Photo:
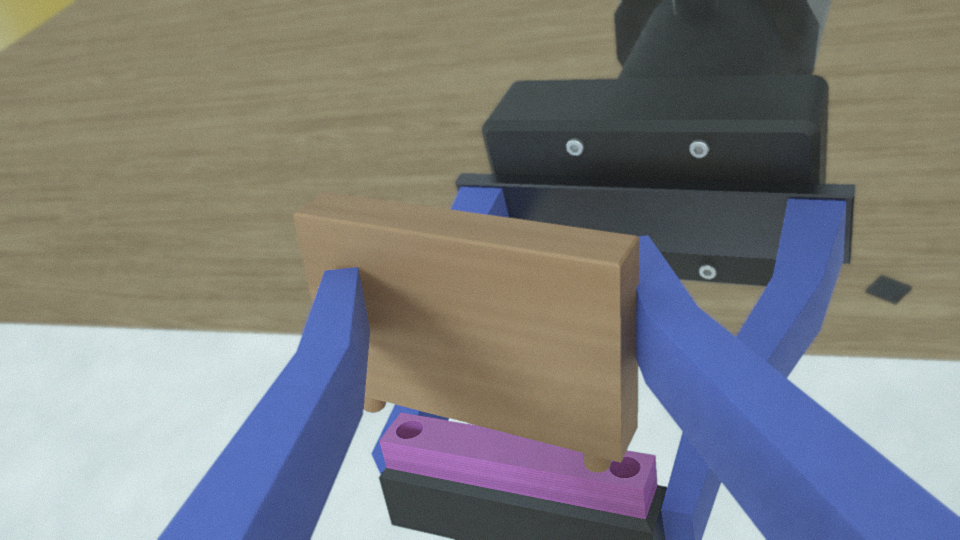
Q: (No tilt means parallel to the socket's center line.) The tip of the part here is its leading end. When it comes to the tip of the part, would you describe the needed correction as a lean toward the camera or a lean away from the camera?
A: Toward
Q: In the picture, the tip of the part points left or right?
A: left
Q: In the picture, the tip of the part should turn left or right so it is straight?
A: right
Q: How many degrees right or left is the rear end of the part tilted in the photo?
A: 3° right.
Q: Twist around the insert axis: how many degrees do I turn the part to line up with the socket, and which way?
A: 3°, counterclockwise
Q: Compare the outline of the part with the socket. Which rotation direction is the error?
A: Clockwise
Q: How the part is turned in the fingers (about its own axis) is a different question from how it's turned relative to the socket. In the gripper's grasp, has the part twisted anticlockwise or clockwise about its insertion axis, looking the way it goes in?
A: Clockwise
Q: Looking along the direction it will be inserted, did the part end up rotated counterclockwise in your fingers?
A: No
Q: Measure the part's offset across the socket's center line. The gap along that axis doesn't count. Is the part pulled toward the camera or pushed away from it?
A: pulled
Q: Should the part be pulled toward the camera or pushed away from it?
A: pushed
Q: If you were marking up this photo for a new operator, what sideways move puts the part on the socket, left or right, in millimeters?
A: Right, 5 mm
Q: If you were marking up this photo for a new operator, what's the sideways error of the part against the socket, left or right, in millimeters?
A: Left, 5 mm
